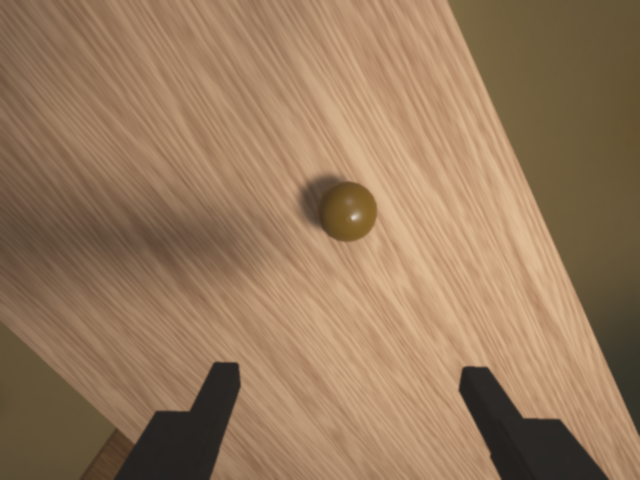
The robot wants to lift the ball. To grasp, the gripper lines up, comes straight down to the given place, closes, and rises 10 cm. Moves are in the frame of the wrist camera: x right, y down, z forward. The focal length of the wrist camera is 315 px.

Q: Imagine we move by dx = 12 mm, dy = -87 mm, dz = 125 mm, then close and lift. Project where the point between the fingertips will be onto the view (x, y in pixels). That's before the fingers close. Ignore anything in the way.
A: [350, 216]

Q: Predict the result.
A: It slips out of the fingers as they lift.

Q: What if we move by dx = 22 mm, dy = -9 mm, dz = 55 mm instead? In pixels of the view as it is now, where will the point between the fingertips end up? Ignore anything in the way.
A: [374, 326]

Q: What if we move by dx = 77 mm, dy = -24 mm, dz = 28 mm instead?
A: [476, 312]

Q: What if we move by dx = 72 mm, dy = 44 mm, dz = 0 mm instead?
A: [495, 464]

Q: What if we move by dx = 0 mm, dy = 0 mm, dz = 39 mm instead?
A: [343, 347]
